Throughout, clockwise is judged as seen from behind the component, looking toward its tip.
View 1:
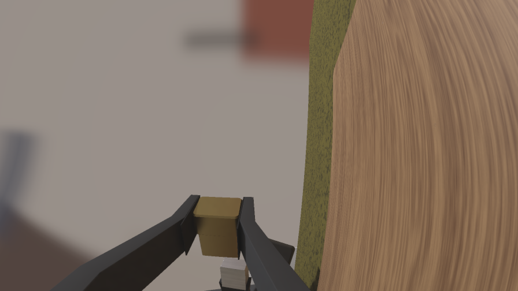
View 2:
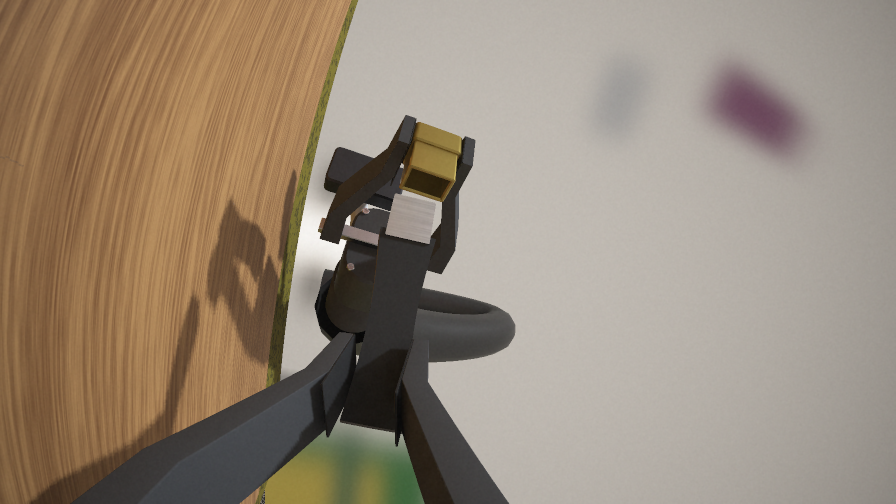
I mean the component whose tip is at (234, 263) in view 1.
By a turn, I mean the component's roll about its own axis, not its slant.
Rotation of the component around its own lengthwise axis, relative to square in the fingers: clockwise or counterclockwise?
clockwise

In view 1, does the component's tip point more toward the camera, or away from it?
toward
